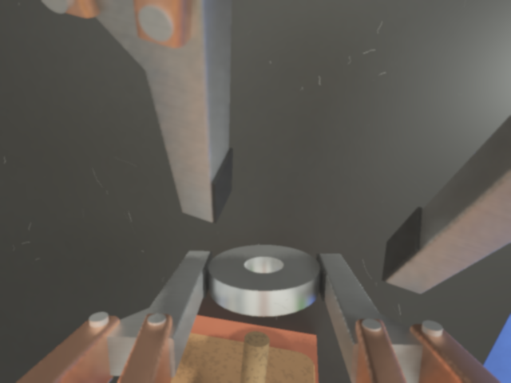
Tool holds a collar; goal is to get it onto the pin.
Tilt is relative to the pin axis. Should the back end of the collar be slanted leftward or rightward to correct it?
It should be slanted rightward.

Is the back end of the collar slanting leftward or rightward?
It slants leftward.
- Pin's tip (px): (257, 338)
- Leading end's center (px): (263, 286)
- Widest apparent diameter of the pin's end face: 25 px
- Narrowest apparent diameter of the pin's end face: 16 px
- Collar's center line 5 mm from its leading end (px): (263, 274)
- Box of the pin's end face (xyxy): [244, 331, 269, 347]
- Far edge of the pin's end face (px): (257, 331)
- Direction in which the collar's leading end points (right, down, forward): [0.01, 0.98, 0.20]
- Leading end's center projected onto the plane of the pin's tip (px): (258, 339)
